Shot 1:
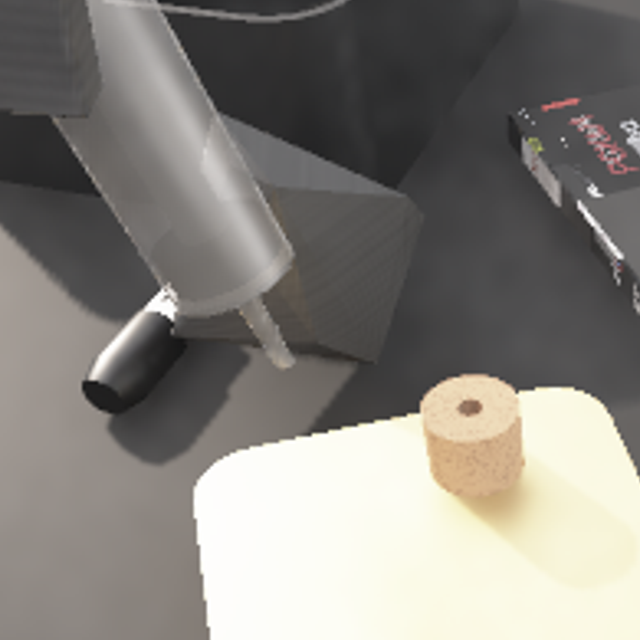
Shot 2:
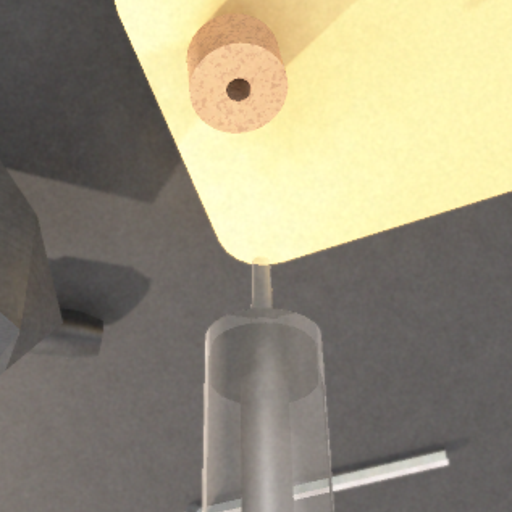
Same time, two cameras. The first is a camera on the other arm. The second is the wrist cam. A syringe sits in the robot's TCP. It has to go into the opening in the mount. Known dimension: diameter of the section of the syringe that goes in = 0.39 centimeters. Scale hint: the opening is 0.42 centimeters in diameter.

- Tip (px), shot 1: (285, 363)
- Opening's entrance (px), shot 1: (470, 407)
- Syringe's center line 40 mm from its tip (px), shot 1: (142, 125)
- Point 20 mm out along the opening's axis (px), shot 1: (458, 308)
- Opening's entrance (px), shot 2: (238, 89)
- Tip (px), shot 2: (261, 261)
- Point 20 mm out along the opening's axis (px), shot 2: (249, 149)
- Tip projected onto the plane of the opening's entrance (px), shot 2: (254, 224)
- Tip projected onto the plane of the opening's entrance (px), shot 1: (300, 418)
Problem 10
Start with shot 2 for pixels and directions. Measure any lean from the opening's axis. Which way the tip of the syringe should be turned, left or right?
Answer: It should be turned to the left.
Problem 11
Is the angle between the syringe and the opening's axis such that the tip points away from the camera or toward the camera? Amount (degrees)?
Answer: Toward, 16°
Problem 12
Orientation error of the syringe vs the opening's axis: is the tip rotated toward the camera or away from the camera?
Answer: Toward
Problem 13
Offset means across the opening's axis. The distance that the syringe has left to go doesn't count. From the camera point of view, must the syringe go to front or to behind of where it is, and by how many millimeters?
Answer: To front, 28 mm
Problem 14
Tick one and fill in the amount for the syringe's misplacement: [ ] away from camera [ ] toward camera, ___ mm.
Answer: Away from camera, 28 mm
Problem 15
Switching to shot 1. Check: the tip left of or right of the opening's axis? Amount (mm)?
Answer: Left, 28 mm
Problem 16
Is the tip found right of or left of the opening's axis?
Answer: Left
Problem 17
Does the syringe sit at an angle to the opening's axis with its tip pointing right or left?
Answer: Right
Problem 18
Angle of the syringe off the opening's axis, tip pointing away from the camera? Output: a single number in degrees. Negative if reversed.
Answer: -9
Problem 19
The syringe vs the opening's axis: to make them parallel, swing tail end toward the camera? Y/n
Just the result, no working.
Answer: Yes
